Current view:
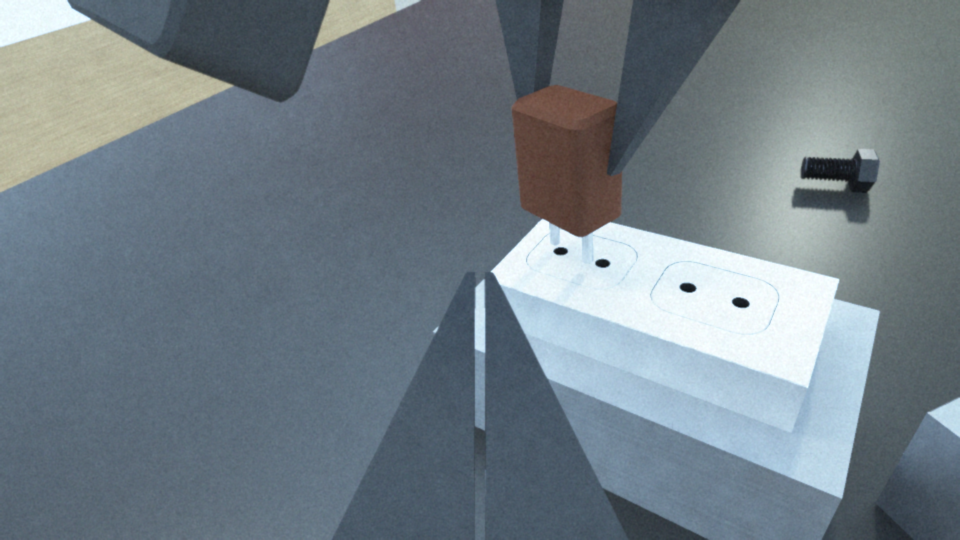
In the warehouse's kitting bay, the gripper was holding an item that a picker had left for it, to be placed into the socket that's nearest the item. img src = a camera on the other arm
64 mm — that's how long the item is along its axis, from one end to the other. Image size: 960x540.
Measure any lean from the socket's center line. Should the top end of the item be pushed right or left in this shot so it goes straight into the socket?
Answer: Right.
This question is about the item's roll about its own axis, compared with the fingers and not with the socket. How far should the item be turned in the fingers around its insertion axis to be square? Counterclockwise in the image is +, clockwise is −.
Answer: 4°
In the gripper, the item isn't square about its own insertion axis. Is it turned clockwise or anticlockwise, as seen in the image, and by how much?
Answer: clockwise, 4°
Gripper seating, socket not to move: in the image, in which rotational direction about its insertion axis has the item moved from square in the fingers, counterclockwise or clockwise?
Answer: Clockwise
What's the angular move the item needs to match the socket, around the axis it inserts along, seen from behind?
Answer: 19 degrees counterclockwise
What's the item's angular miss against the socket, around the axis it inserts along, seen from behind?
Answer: 19 degrees clockwise
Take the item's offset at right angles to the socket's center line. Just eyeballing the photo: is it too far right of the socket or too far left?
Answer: It's too far left.
